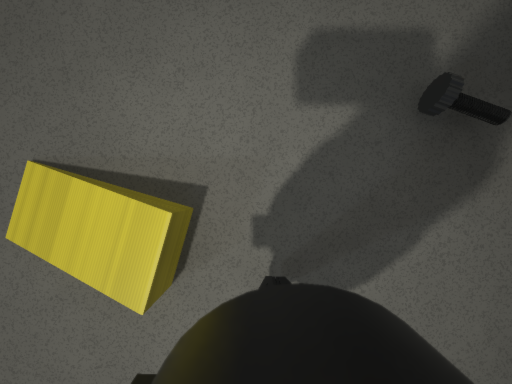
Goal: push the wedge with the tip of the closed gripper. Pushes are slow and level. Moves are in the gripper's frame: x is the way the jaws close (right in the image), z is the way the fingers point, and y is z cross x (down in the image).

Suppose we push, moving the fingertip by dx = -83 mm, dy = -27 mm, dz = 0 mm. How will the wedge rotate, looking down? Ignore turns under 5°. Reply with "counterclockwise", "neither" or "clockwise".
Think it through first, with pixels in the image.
The push goes from (275, 284) to (149, 241).
In the image, it goes mostly left.
The center of mass is at (111, 232). Projected to the push's height, it's at (116, 231).
The push's line passes through the center of mass.
Pushing left, through the center of mass, slides it with almost no turn.
Answer: neither

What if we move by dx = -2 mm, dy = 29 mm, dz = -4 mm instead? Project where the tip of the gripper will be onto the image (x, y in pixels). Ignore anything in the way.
(271, 332)

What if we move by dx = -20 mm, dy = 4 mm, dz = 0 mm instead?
(244, 289)
